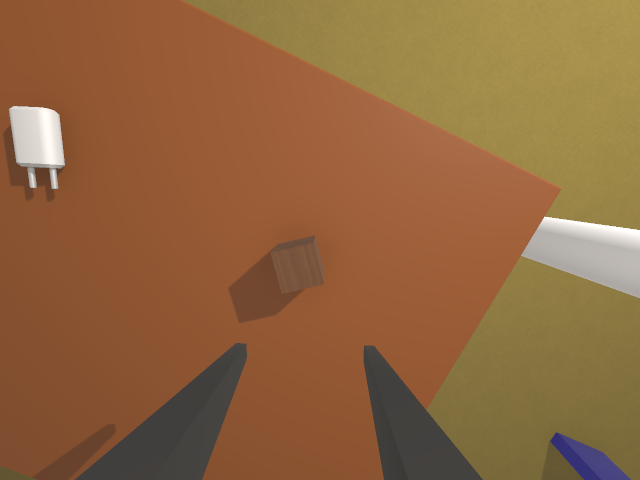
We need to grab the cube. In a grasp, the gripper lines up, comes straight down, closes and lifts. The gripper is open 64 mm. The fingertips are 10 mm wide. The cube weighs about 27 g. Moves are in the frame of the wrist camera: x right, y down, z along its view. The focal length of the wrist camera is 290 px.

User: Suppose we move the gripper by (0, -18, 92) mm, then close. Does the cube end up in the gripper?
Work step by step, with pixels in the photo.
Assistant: Open fingertips: (274, 289) and (347, 290)
Their height above the table: 22 mm
Way in: clear.
The fingers overlap it by 14 mm from their tips.
They meet a corner or a slope.
That's too steep for friction to hold.
Answer: No
